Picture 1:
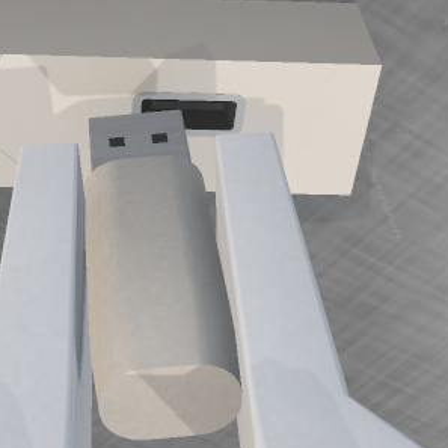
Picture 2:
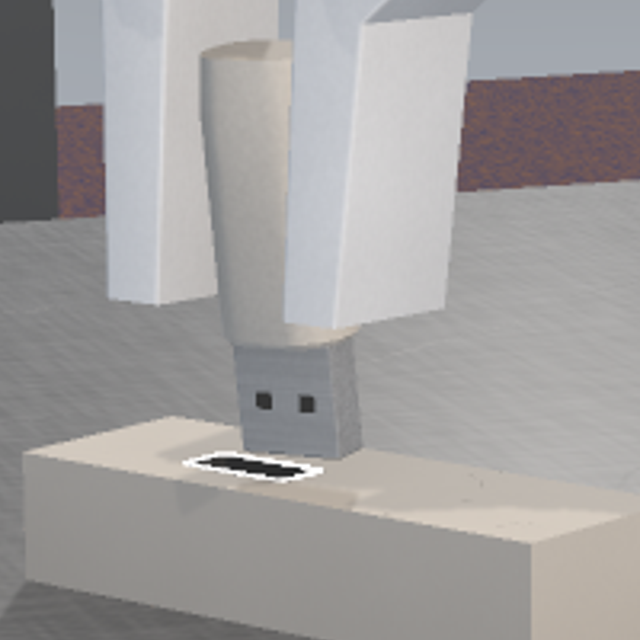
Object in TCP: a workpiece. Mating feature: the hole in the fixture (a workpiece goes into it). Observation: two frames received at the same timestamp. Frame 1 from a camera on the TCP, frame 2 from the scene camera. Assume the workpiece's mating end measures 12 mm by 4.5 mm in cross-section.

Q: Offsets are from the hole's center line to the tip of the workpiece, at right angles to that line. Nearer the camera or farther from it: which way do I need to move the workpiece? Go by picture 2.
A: Farther from it.

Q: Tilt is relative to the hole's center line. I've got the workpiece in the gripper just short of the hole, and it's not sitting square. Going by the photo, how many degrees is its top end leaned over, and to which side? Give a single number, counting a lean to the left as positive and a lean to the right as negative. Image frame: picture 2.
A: 4°

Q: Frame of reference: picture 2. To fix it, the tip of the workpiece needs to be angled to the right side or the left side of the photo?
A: It needs to be angled to the left side.

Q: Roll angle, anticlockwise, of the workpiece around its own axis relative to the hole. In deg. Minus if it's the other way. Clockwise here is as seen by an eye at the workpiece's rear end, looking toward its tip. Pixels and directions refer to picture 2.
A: 7

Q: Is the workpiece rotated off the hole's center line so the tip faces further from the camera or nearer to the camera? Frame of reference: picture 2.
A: Further

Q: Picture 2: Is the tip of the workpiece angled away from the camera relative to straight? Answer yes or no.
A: yes
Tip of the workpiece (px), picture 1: (135, 126)
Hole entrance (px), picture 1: (187, 114)
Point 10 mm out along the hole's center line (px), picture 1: (195, 169)
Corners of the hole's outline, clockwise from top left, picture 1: (141, 98), (237, 101), (232, 130), (139, 127)
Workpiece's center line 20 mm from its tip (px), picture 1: (149, 236)
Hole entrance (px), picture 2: (252, 467)
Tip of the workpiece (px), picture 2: (303, 450)
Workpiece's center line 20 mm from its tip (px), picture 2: (284, 259)
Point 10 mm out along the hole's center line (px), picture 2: (251, 371)
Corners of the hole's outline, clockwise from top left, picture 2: (191, 463), (224, 455), (314, 470), (282, 479)
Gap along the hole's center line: 2.7 mm
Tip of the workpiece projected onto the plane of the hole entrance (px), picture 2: (303, 476)
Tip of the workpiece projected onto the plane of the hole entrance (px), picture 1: (134, 112)

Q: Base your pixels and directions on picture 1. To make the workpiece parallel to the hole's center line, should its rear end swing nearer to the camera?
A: No

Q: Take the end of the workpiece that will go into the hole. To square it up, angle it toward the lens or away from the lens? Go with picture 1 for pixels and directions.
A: Toward the lens
